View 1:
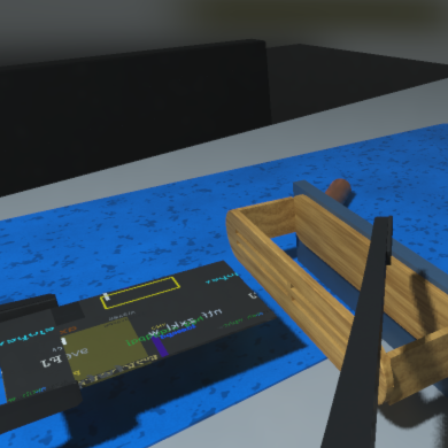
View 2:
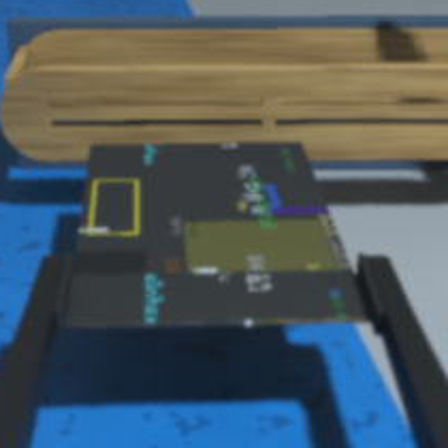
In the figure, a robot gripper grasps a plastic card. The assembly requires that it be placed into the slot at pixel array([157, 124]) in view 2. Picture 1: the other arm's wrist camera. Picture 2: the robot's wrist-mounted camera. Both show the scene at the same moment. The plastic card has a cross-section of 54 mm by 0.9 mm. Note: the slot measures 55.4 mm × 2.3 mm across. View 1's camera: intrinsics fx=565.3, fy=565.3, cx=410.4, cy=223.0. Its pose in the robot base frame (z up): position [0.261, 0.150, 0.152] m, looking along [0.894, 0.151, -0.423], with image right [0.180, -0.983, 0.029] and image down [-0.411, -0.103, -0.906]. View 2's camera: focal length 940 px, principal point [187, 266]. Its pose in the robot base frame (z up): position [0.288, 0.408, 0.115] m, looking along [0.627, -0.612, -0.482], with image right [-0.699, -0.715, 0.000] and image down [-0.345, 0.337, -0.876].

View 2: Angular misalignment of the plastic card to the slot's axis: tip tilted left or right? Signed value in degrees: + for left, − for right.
1
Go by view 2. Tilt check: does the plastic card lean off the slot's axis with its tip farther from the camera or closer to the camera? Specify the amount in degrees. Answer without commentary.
0°
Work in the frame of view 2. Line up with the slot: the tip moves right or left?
left
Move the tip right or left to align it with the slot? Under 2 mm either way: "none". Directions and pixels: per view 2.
left
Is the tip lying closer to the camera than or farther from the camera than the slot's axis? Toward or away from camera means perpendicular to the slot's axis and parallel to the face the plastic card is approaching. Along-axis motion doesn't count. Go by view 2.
farther
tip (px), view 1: [248, 286]
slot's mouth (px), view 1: [260, 266]
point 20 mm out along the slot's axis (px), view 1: [214, 279]
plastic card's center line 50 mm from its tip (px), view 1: [118, 327]
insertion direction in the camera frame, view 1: [0.81, -0.23, 0.55]
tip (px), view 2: [196, 144]
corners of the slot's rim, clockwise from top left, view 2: [51, 120], [262, 119], [261, 127], [52, 128]
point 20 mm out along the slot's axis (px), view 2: [156, 152]
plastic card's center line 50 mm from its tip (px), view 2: [207, 232]
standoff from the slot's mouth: 9.5 mm
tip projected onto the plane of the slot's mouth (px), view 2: [195, 131]
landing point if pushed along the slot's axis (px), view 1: [270, 280]
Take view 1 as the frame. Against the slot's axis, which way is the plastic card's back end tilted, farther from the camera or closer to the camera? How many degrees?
closer, 1°
